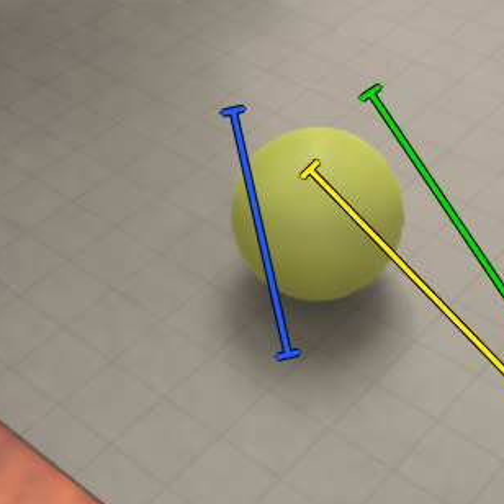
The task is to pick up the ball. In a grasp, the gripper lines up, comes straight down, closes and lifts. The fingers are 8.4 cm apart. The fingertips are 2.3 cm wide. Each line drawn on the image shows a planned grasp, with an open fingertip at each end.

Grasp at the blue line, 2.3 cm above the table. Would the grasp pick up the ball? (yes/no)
yes
